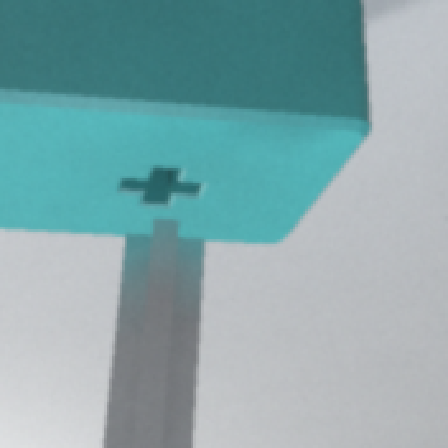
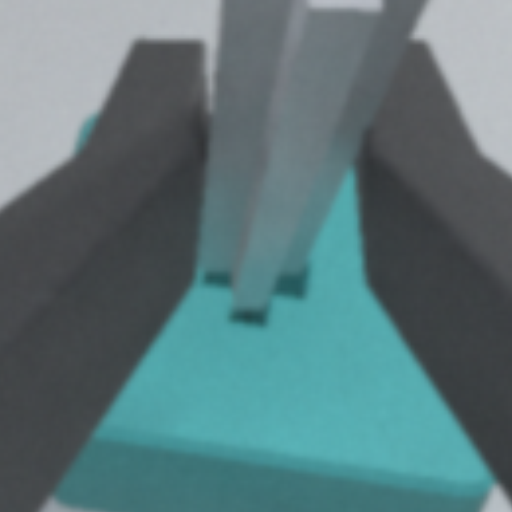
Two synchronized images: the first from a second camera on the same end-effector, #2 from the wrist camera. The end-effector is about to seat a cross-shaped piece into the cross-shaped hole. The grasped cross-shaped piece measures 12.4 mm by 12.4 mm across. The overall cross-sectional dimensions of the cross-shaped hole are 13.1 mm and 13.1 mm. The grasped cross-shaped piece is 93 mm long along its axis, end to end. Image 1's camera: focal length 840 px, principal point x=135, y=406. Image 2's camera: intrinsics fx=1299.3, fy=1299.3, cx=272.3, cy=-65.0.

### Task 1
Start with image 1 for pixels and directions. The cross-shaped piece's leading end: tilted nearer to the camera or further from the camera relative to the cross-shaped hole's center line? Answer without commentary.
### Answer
further
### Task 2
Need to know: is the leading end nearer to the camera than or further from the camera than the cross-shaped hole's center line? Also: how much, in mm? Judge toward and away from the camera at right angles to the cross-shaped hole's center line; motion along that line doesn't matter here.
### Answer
nearer, 2.3 mm
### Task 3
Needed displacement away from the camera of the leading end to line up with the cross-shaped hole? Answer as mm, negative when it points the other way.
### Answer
2.3
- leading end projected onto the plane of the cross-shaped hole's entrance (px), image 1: x=164, y=181
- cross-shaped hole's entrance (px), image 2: x=254, y=273
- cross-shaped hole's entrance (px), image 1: x=161, y=188
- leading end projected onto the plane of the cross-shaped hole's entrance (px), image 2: x=251, y=290
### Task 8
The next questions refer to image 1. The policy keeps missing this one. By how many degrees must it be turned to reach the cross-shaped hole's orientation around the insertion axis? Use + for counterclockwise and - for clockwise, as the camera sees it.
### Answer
-9°
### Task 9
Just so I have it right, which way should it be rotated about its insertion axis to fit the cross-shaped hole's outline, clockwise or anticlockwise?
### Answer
Clockwise
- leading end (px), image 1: x=164, y=243
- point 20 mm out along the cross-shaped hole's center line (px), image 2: x=251, y=202
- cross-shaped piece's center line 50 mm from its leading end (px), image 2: x=282, y=133
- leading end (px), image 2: x=249, y=255
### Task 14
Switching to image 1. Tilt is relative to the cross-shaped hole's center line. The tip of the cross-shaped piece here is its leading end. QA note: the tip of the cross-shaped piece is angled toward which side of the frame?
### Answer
Right
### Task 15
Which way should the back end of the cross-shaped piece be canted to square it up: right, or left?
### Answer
It should be canted right.
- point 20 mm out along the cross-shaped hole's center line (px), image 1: x=162, y=305
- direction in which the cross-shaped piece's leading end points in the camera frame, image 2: [-0.07, 0.43, 0.90]
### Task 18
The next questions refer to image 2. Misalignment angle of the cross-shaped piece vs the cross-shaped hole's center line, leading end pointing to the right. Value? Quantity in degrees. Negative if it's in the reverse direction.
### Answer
-4
